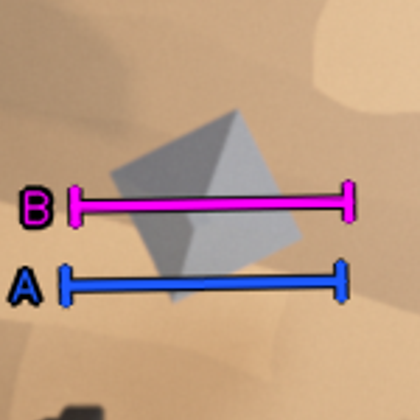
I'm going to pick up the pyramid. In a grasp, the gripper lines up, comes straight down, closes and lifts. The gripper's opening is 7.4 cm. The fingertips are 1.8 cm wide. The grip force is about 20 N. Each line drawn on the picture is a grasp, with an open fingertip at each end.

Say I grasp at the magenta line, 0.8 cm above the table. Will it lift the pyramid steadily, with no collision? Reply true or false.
false
